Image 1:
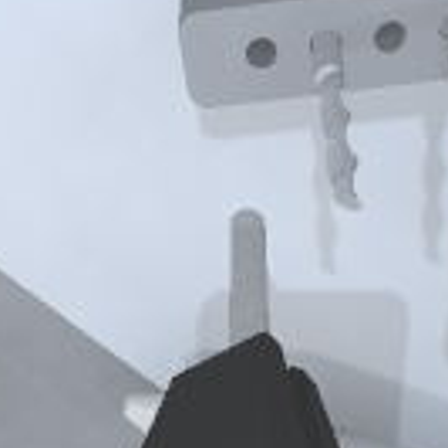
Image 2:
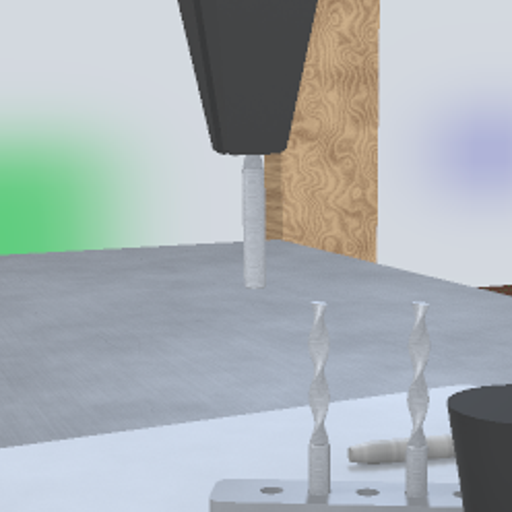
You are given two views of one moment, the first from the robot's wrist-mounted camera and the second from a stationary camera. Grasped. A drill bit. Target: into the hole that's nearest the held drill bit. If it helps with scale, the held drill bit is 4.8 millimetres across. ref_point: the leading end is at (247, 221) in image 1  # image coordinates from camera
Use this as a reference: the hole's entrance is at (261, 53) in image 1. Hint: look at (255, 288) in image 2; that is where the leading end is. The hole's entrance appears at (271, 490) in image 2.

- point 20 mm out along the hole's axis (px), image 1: (264, 118)
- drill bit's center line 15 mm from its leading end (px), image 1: (248, 294)
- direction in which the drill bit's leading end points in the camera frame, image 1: [0.01, -0.77, 0.64]
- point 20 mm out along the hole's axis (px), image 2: (270, 405)
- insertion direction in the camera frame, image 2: [0.02, 0.96, 0.27]
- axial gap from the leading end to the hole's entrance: 46.4 mm
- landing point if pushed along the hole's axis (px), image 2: (258, 489)
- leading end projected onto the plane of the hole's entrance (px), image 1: (243, 51)
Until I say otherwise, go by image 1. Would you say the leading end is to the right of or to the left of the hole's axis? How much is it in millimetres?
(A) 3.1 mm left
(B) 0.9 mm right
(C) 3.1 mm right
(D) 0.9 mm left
A
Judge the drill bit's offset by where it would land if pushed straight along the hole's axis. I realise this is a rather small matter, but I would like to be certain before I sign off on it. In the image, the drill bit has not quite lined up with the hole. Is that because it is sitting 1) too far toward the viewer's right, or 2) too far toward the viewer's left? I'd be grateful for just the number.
2
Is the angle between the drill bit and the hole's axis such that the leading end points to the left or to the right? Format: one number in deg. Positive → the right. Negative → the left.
0
